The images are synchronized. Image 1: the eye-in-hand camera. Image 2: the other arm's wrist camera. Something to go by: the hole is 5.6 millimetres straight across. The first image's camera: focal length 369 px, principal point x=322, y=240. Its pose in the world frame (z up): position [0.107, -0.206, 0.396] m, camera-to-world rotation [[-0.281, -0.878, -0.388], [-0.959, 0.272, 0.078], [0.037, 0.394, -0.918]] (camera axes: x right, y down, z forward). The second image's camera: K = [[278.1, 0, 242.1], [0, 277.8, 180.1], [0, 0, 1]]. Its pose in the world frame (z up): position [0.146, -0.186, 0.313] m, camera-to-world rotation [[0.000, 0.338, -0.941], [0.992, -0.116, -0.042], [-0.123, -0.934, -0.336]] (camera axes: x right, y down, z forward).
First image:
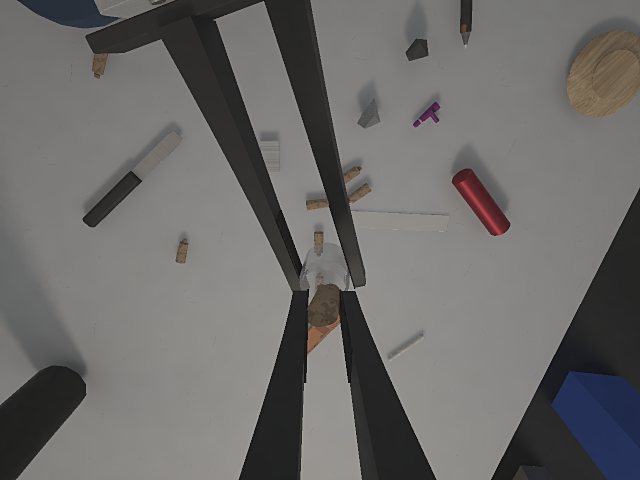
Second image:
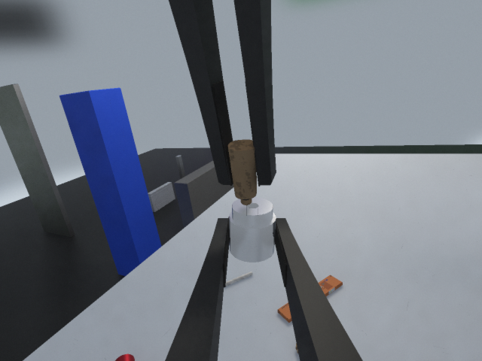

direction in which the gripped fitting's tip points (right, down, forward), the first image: [0.10, -0.13, 0.99]
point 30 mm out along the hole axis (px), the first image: x=316, y=333
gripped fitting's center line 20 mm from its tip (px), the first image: x=325, y=304
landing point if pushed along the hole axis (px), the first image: x=329, y=287
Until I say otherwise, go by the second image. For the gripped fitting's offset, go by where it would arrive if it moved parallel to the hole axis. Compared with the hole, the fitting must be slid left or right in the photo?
Right
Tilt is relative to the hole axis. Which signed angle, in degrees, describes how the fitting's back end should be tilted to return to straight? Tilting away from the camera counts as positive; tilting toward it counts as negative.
+16°
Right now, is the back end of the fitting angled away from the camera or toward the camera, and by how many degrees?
Toward the camera, 16 degrees
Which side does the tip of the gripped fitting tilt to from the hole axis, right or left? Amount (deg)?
3 deg right
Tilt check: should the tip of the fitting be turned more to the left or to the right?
left
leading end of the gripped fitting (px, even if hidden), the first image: x=329, y=290
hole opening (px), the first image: x=323, y=289
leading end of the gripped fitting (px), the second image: x=246, y=201
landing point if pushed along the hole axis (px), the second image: x=246, y=205
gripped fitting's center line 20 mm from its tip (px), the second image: x=243, y=166
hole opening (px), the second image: x=252, y=205
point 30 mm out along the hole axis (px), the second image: x=253, y=143
